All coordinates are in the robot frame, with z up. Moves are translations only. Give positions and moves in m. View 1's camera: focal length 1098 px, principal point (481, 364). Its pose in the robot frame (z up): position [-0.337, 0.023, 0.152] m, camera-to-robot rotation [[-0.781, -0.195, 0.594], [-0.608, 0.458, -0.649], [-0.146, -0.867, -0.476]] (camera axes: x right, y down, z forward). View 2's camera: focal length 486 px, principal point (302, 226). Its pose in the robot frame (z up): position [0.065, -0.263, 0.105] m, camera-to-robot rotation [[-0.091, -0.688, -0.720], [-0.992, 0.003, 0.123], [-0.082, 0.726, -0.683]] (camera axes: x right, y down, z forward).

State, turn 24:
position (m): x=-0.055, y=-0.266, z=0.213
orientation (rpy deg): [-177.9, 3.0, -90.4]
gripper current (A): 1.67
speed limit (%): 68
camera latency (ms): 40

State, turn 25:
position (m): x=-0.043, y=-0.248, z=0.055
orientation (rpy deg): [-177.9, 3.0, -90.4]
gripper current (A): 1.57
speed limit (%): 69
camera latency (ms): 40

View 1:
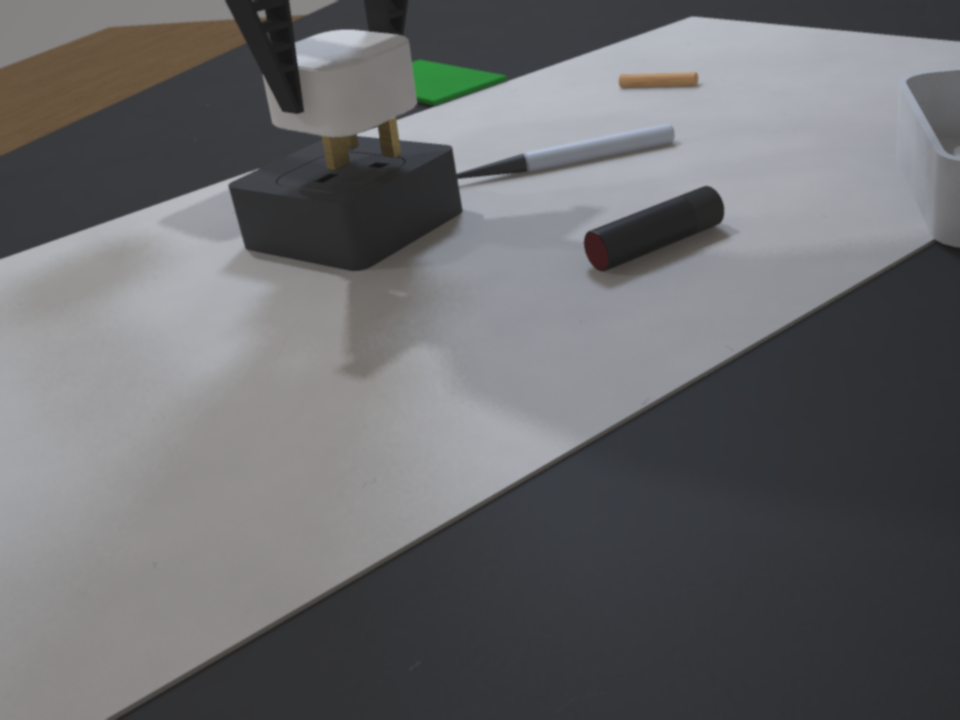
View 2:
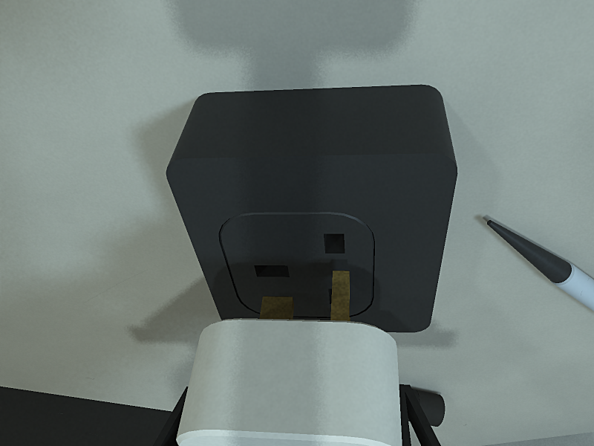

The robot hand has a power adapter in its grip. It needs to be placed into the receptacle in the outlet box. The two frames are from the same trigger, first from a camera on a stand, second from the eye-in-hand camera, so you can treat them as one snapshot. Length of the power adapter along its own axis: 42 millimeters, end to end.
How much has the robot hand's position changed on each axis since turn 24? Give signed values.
x=0.012, y=0.018, z=-0.158

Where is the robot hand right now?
x=-0.043, y=-0.248, z=0.055

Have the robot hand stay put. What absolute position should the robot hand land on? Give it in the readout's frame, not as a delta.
x=-0.043, y=-0.248, z=0.055
